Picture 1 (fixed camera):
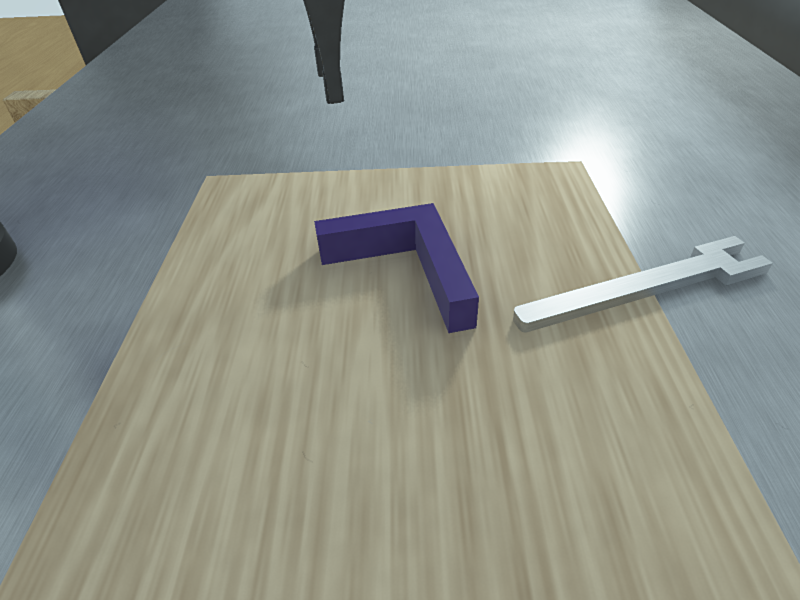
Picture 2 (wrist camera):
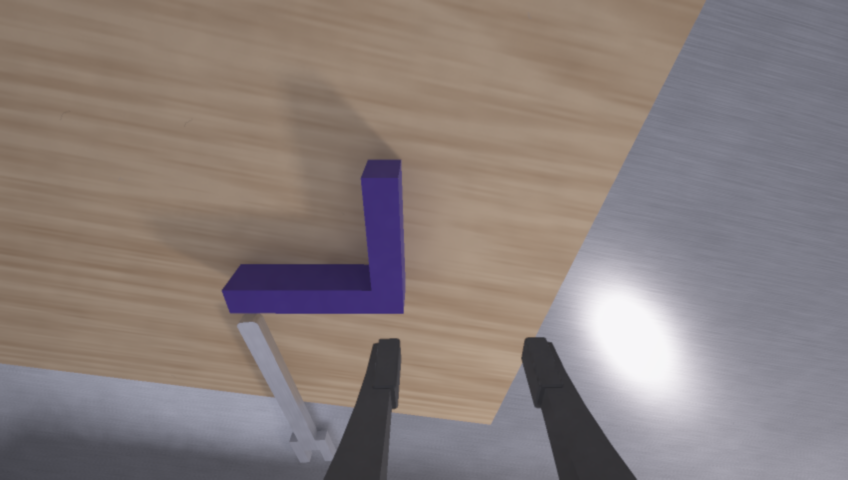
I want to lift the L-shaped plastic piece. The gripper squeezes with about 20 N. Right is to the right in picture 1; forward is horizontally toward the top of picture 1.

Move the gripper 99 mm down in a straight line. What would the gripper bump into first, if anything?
The L-shaped plastic piece
